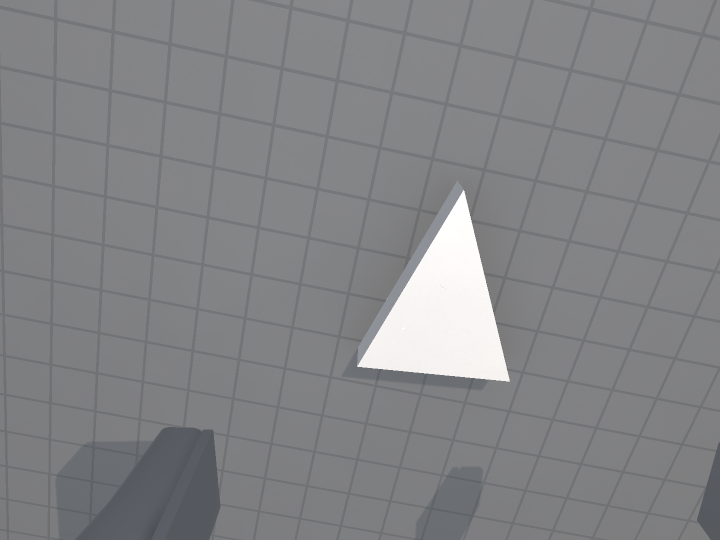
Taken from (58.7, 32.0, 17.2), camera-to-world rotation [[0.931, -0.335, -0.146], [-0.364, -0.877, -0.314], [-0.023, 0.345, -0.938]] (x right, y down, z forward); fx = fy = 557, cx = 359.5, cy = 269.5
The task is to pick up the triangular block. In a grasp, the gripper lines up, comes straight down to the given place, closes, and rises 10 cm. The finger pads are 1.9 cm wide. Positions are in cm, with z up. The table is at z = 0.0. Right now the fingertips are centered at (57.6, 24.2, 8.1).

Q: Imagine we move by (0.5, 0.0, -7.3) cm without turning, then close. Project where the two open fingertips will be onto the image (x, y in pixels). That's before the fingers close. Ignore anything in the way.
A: (291, 309) and (594, 315)

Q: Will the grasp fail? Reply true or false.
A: false

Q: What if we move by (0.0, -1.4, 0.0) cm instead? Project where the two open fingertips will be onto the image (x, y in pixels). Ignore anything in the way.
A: (247, 520) and (717, 533)

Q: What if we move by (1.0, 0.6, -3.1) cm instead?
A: (276, 350) and (672, 359)

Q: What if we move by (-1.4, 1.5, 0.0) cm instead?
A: (121, 429) and (621, 441)
